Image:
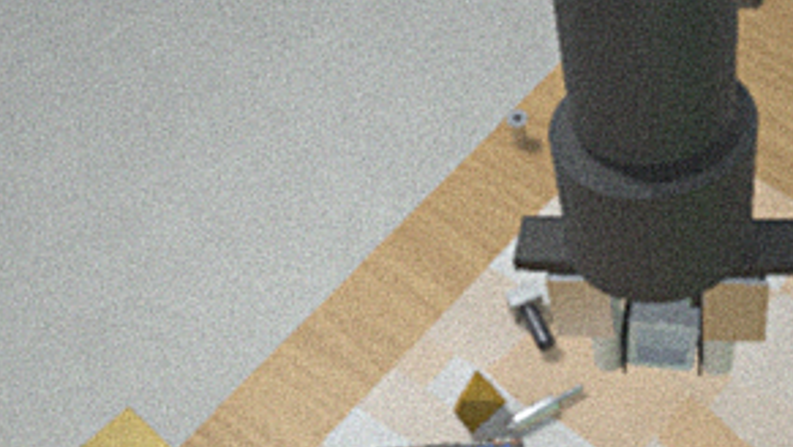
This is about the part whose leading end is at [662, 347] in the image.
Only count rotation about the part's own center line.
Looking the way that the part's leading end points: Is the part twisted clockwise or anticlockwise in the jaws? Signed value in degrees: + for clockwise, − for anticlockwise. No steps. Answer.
-6
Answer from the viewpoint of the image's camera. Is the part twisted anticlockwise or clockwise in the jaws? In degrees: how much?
clockwise, 6°
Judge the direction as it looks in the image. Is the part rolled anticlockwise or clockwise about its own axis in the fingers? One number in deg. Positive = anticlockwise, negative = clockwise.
-6
